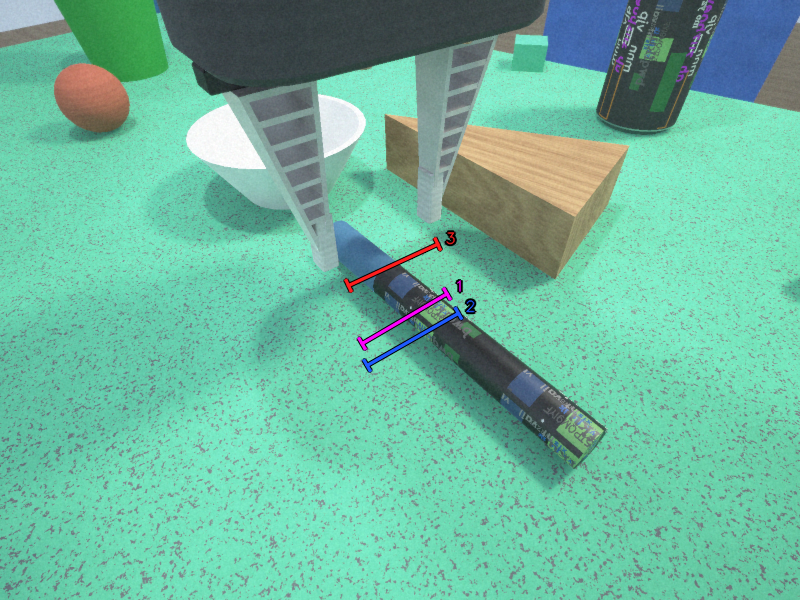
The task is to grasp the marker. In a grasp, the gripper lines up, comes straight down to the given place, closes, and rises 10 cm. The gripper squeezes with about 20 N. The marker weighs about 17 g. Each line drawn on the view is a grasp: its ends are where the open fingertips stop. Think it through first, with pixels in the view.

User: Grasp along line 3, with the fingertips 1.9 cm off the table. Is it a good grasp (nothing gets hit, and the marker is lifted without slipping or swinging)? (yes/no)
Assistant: Open fingertips: [348, 285] and [437, 244]
Way in: clear.
Between the pads: nothing. They close 0.3 cm short of it.
Answer: no
